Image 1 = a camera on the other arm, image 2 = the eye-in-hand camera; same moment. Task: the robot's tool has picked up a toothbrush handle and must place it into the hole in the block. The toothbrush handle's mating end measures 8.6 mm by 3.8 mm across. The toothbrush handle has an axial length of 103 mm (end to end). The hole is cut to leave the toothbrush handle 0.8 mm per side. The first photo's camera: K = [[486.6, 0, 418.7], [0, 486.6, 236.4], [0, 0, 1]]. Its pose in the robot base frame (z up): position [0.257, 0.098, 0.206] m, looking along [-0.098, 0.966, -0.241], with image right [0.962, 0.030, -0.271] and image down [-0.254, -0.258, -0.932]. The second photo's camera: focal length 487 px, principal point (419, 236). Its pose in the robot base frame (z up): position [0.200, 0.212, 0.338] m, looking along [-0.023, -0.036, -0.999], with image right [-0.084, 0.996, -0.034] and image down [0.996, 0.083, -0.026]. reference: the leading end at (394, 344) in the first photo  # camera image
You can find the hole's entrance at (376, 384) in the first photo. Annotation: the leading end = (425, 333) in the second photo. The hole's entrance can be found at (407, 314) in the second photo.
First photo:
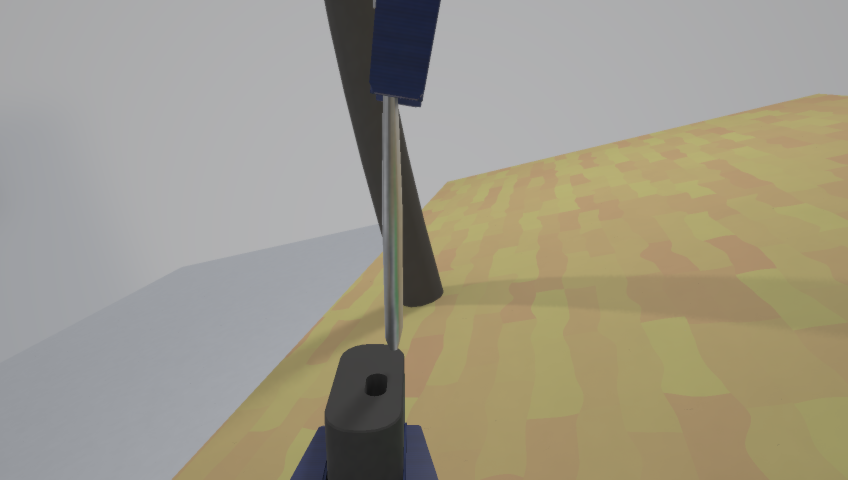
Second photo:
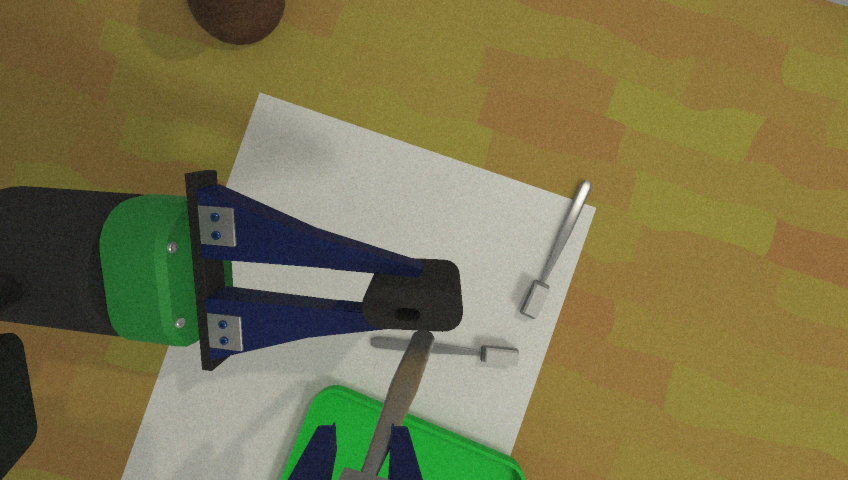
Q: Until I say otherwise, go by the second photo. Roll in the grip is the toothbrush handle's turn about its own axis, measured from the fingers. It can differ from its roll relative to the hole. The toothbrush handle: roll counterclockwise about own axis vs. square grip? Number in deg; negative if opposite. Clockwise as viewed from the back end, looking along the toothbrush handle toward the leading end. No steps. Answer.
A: -8
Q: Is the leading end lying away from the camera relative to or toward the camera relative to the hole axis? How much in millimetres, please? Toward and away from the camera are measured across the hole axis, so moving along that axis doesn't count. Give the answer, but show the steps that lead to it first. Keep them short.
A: The second photo: leading end at (425, 333), hole at (407, 314)
The first photo: leading end at (394, 344), hole at (376, 384)
Let g be the gap along the axis, d the offset away from the second photo's camera, and s the offset to the right in the second photo
s ≈ 8.0 mm
In the second photo it looks 5.6 mm out along the axis: 0.4 g + 0.91 d - 0.05 s = 5.6
In the first photo it looks 9.6 mm out along the axis: 0.85 g - 0.09 d + 0.51 s = 9.6
Solving: g = 6.9 mm, d = 3.6 mm
Answer: Away, 3.6 mm
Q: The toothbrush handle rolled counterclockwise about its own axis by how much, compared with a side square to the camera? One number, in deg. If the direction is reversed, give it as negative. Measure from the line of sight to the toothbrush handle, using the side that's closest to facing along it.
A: 10
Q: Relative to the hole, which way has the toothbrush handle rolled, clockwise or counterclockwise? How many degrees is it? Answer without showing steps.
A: Clockwise, 8 deg
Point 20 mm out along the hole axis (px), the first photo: (374, 308)
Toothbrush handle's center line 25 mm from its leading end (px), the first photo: (393, 256)
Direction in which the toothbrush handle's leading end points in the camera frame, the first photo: [-0.01, 0.92, 0.38]
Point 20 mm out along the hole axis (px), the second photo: (403, 337)
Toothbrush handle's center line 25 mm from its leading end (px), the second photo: (412, 365)
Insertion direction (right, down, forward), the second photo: [0.05, -0.25, 0.97]
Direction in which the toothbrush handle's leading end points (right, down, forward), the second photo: [0.19, -0.24, 0.95]
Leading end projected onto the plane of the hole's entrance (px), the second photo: (426, 325)
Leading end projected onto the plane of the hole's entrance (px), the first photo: (394, 368)
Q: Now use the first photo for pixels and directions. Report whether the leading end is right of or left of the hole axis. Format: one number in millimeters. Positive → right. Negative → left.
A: 4.8
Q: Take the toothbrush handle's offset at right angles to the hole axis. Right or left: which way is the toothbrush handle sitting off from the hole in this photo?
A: right
